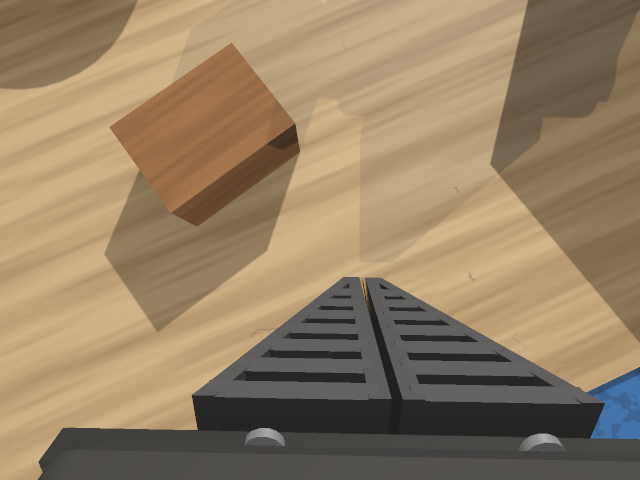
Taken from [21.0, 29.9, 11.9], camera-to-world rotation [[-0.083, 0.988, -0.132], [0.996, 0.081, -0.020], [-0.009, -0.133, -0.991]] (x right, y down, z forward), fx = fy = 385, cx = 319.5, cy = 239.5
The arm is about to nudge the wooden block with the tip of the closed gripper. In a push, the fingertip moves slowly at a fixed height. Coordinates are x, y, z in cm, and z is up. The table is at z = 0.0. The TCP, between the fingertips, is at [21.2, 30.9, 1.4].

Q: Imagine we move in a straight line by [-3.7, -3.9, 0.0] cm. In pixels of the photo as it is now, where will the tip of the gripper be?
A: [230, 159]

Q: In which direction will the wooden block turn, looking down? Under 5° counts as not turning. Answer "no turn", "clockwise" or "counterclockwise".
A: no turn

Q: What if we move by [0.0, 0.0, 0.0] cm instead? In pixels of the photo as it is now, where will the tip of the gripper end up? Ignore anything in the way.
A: [361, 303]

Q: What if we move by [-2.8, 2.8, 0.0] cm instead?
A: [467, 211]
